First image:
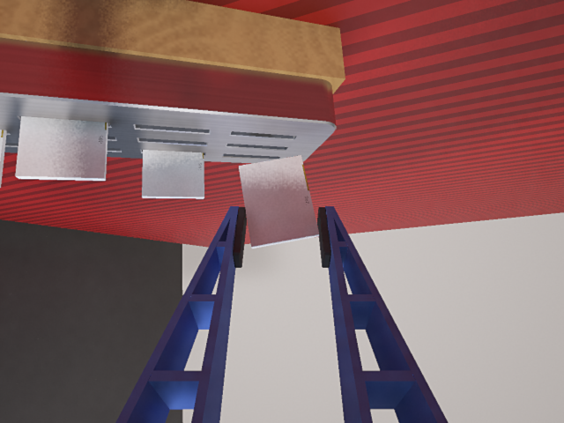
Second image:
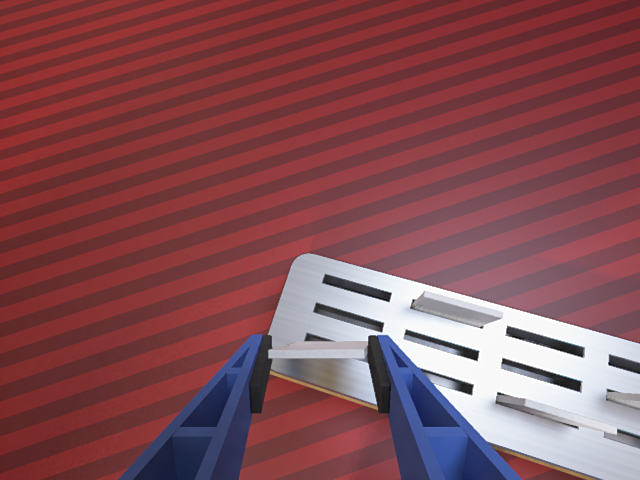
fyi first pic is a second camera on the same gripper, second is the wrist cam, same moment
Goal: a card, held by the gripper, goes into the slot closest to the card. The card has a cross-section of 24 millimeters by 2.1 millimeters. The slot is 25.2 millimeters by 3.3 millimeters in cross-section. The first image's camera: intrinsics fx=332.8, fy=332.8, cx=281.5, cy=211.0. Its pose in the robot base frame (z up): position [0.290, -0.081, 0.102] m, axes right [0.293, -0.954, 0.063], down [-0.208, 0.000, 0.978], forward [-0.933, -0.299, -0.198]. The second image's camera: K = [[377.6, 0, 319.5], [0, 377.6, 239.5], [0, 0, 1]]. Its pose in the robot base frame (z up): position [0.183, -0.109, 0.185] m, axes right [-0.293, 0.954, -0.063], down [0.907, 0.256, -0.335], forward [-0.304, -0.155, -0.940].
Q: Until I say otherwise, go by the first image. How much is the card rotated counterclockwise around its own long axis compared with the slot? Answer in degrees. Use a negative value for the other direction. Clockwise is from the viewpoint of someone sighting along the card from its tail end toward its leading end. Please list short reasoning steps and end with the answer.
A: Across its leading end, its midline runs from [238, 166] to [301, 156]
Matched to the slot, that would run from [238, 162] to [299, 160]
So it's rolled about 17° counterclockwise
=> 17
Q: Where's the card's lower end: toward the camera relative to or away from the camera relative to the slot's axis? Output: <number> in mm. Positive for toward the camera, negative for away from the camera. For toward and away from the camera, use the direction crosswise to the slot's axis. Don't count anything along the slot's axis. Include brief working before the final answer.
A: Leading end at [270, 161], slot at [263, 135]
Gap along the axis ≈ 10.3 mm
Pushed straight in, it lands at [268, 136]
Its miss has a component of 0.6 px away from the camera
Scale that way ≈ 1.09 px/mm
Offset = 0.6 / 1.09 = 0.6 mm
=> -0.6
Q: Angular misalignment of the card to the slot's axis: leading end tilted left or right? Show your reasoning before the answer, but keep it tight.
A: Leading end at [270, 161]
30 mm back along its center line: [284, 236]
If it were straight, that would be at [274, 239]
The difference has a component of 9.8 px right
At about 2.8 px/mm, that's 9.8 / 2.8 = 3.5 mm
Its tail end leans asin(3.5 / 30) = 7° that way, so its leading end points left
=> left
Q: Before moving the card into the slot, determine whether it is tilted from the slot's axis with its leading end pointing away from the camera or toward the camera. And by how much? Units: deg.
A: away, 8°
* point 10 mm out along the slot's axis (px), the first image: [265, 160]
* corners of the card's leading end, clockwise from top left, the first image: [238, 165], [301, 154], [300, 157], [239, 168]
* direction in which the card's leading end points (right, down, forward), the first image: [-0.18, -0.93, 0.33]
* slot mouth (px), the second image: [339, 348]
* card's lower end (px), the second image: [333, 344]
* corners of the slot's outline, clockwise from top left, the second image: [307, 333], [376, 354], [373, 364], [304, 342]
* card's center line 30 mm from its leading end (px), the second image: [316, 353]
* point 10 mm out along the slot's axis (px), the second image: [339, 346]
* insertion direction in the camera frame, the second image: [0.06, 0.33, 0.94]
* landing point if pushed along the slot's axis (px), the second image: [334, 346]
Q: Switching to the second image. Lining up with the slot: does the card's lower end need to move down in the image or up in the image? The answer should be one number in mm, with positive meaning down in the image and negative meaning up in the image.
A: 0.5
